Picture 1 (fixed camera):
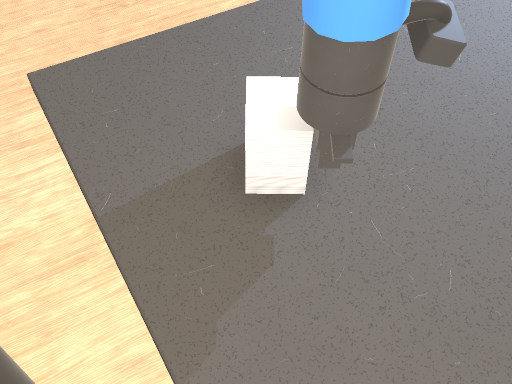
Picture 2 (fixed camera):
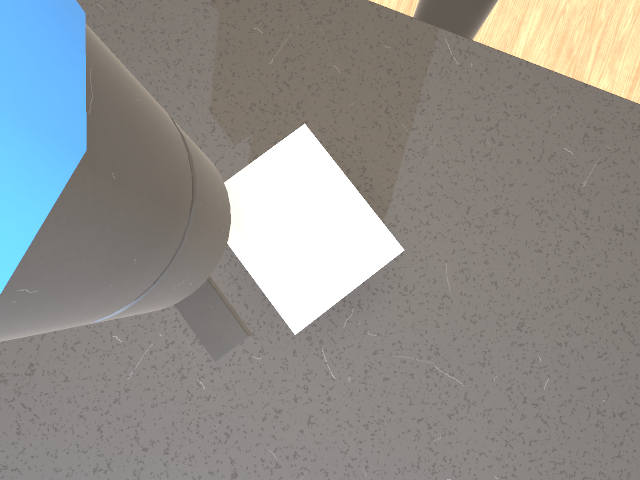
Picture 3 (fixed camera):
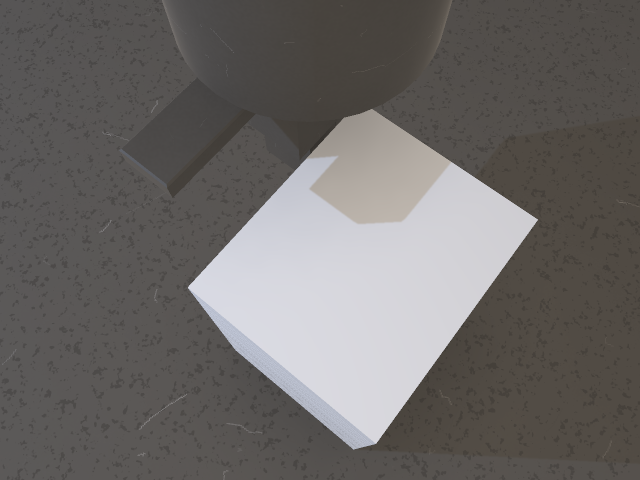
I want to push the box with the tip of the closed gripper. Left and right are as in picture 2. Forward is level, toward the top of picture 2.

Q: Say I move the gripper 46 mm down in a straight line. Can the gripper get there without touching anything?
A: No.
